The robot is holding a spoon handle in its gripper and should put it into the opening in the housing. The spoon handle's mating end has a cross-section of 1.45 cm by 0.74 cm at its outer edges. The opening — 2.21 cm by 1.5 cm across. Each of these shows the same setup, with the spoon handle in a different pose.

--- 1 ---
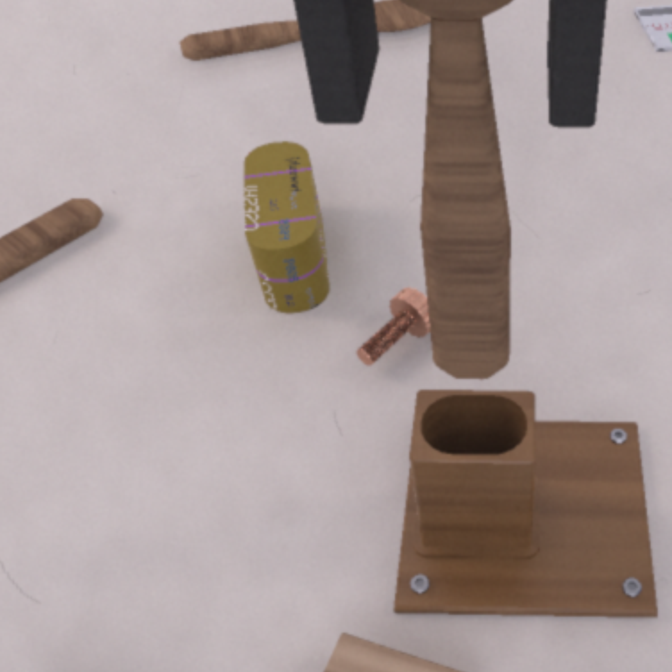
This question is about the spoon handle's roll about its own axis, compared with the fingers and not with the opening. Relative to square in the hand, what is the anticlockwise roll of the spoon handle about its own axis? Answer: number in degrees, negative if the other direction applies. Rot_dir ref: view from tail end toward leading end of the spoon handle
0
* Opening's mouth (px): [474, 424]

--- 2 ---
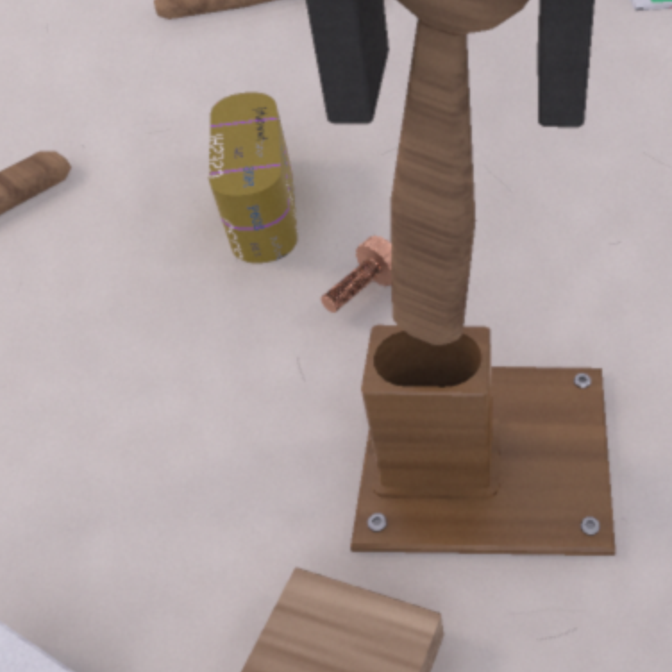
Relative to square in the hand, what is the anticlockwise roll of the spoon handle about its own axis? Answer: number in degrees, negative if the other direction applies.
-21
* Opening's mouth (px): [427, 357]

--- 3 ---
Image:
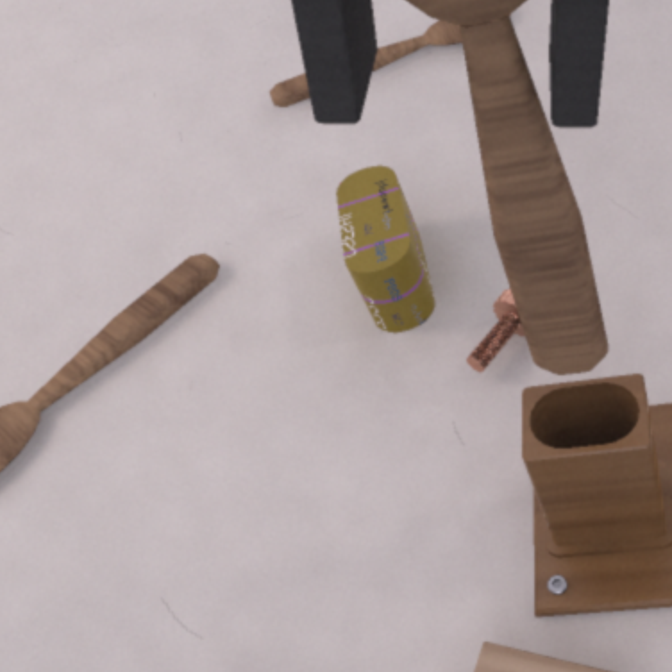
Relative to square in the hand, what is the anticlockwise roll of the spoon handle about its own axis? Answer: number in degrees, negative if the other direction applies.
0
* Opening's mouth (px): [583, 414]

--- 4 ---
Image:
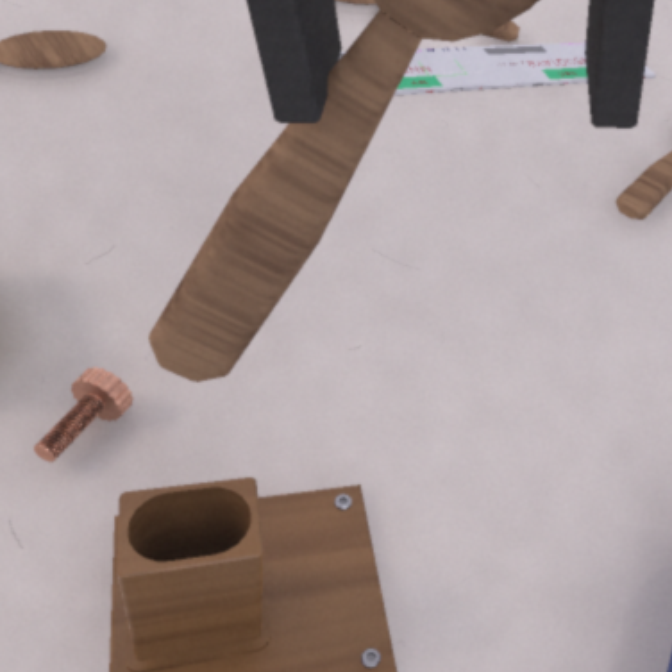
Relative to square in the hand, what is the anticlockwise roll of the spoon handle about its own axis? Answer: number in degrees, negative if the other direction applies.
4
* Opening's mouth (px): [190, 523]

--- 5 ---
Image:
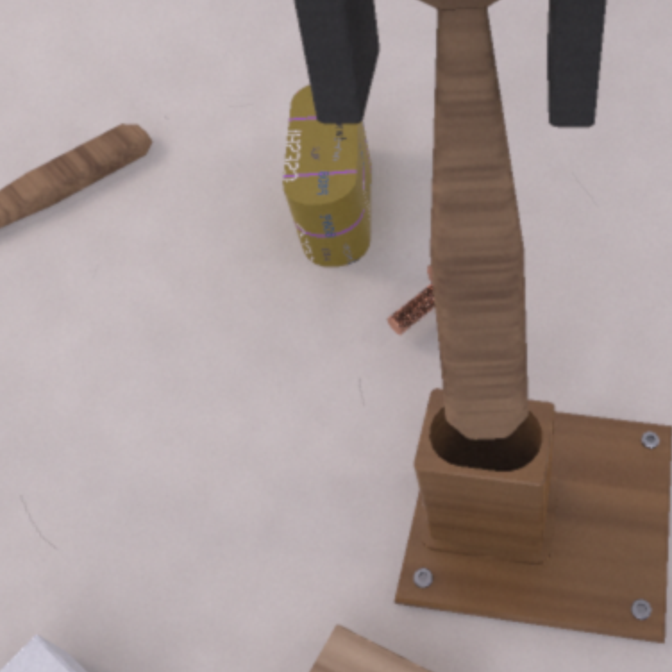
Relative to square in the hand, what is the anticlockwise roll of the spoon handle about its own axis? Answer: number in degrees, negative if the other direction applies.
3
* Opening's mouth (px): [485, 434]

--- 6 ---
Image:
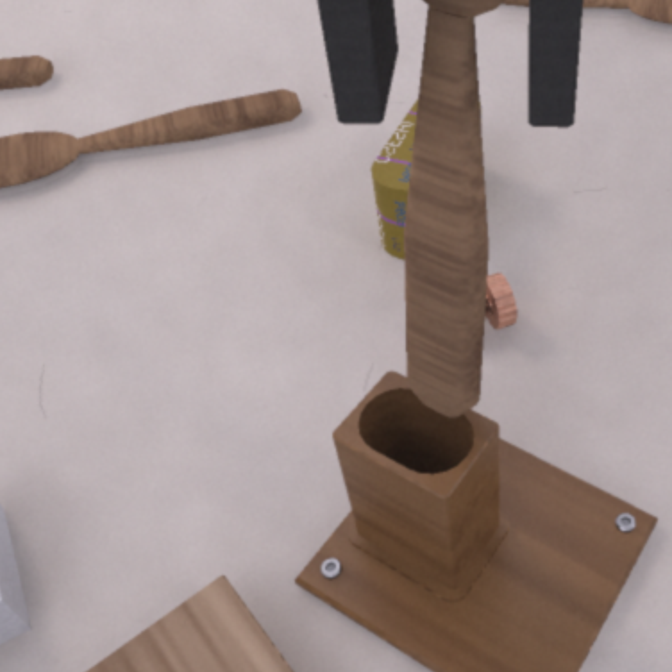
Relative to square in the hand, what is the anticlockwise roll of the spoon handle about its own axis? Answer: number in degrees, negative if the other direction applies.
-31
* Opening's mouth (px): [415, 429]
